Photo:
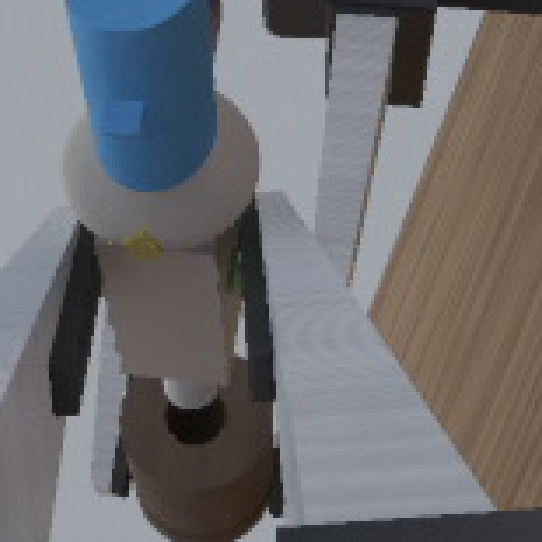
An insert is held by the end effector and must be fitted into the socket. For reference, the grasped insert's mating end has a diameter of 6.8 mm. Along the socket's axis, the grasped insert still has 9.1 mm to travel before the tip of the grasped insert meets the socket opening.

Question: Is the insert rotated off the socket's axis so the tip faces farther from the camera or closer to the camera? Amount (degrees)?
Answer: 0°

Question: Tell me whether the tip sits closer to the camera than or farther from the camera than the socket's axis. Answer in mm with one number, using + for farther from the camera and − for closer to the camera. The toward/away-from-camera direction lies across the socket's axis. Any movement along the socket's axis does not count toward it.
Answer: 0

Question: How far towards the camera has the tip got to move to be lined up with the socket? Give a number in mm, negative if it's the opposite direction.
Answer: 0

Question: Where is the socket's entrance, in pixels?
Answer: (196, 414)

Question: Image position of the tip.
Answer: (192, 384)

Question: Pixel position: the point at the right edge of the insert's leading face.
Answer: (219, 380)

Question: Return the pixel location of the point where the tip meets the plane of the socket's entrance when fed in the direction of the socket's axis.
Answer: (196, 414)
